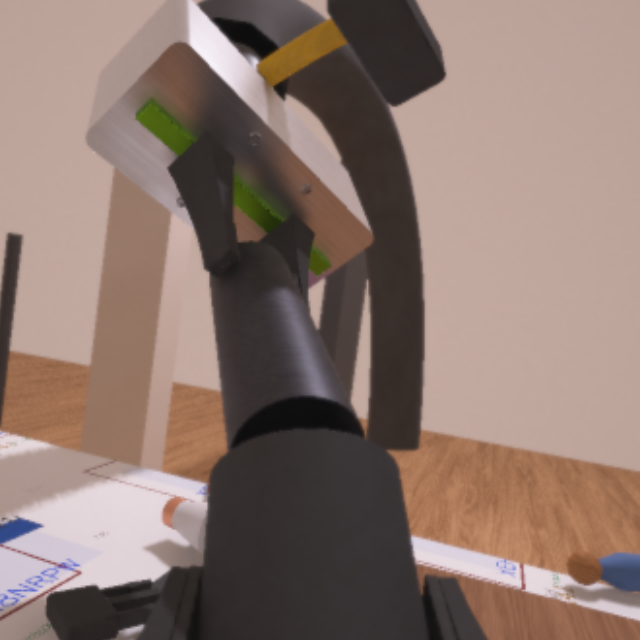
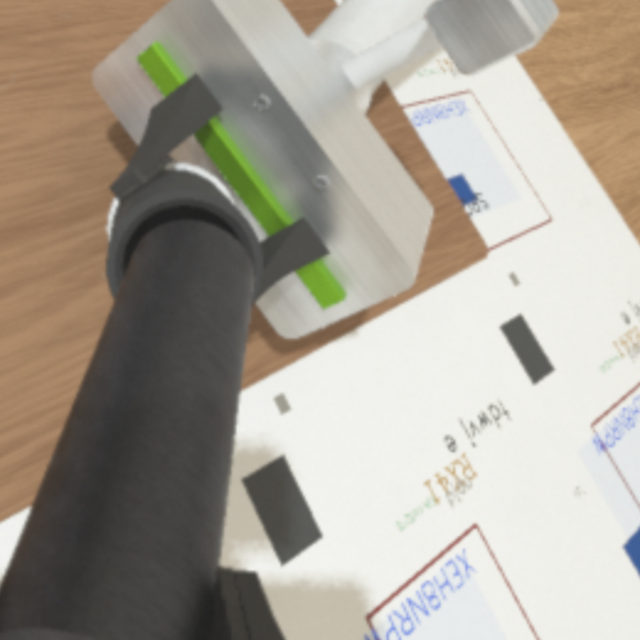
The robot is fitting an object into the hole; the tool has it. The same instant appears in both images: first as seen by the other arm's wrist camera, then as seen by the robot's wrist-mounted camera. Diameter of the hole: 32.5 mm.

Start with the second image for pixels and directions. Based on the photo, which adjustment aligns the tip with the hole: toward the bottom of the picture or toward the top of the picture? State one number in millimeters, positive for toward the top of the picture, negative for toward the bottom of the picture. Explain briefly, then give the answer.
Tip at x=191, y=274, hole at x=184, y=268
Gap along the axis ≈ 5.9 mm
Pushed straight in, it lands at x=189, y=269
Its miss has a component of 1.1 px toward the bottom of the picture
Scale that way ≈ 3.75 px/mm
Offset = 1.1 / 3.75 = 0.3 mm
So: +0.3

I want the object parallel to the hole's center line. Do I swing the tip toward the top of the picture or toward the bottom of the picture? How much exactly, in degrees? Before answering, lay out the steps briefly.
Tip at x=191, y=274
50 mm back along its center line: x=156, y=409
If it were straight, that would be at x=211, y=338
The difference has a component of 78.7 px toward the bottom of the picture
At about 5.0 px/mm, that's 78.7 / 5.0 = 15.7 mm
Its tail end leans asin(15.7 / 50) = 18° that way, so its tip points toward the top of the picture
So: Down, 18°

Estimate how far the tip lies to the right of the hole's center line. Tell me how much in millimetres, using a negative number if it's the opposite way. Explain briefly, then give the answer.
Tip at x=191, y=274, hole at x=184, y=268
Gap along the axis ≈ 5.9 mm
Pushed straight in, it lands at x=189, y=269
Its miss has a component of 5.4 px to the right
Scale that way ≈ 3.85 px/mm
Offset = 5.4 / 3.85 = 1.4 mm
So: +1.4

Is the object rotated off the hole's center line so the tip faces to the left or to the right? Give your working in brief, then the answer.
Tip at x=191, y=274
50 mm back along its center line: x=156, y=409
If it were straight, that would be at x=211, y=338
The difference has a component of 52.1 px to the left
At about 5.25 px/mm, that's 52.1 / 5.25 = 9.9 mm
Its tail end leans asin(9.9 / 50) = 11° that way, so its tip points to the right
So: Right
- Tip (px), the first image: x=298, y=455
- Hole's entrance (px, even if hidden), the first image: x=304, y=481
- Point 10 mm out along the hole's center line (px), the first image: x=302, y=441
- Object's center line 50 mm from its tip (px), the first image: x=269, y=349
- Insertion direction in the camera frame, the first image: [0.03, 0.72, -0.69]
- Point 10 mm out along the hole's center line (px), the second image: x=186, y=277
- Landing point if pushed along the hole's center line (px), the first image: x=299, y=479

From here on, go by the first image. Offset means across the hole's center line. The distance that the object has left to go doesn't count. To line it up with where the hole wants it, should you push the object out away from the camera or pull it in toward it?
Push out
